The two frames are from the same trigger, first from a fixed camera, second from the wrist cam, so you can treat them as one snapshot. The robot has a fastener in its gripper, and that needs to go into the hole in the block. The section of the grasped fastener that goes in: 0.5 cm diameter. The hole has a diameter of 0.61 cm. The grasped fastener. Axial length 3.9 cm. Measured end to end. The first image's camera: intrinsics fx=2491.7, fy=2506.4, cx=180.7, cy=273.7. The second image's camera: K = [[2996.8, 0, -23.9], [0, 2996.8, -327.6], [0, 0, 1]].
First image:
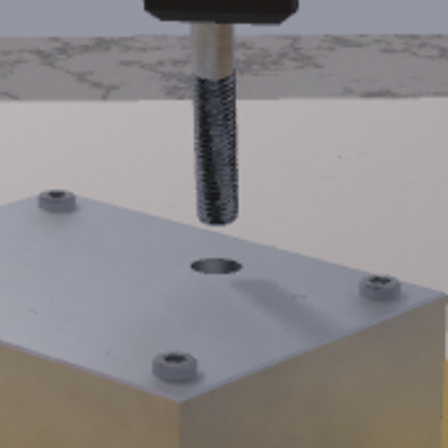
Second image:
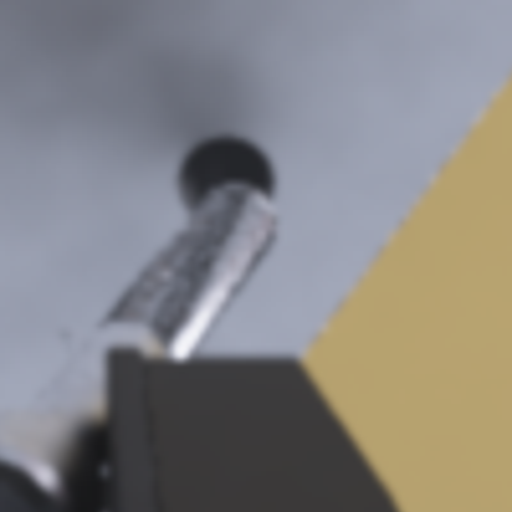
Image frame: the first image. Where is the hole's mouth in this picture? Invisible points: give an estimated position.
(216, 266)
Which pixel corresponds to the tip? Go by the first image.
(217, 215)
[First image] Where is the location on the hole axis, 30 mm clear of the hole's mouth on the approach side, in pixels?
(220, 11)
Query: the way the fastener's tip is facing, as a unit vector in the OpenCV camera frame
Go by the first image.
[0.03, 0.77, 0.63]
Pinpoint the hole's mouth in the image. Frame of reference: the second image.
(226, 182)
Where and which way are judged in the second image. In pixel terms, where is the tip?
(238, 222)
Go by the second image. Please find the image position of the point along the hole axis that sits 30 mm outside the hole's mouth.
(269, 401)
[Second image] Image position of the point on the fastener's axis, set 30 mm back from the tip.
(64, 441)
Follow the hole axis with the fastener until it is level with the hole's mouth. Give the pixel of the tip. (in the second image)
(231, 183)
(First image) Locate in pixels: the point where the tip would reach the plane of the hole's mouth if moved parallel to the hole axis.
(216, 265)
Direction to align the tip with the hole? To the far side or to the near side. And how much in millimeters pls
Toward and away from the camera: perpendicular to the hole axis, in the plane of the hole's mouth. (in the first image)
0 mm
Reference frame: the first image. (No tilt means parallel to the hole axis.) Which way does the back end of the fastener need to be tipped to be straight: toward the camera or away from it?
The back end needs to be tipped away from the camera.
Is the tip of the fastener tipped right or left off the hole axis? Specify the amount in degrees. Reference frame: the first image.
right, 2°
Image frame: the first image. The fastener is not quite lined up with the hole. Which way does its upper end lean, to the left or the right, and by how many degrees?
To the left, 2°
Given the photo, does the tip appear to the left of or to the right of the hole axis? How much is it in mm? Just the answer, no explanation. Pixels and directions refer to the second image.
0 mm
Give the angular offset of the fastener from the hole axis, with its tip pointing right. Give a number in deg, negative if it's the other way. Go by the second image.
21
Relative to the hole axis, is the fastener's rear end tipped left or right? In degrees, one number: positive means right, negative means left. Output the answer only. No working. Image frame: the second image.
-21
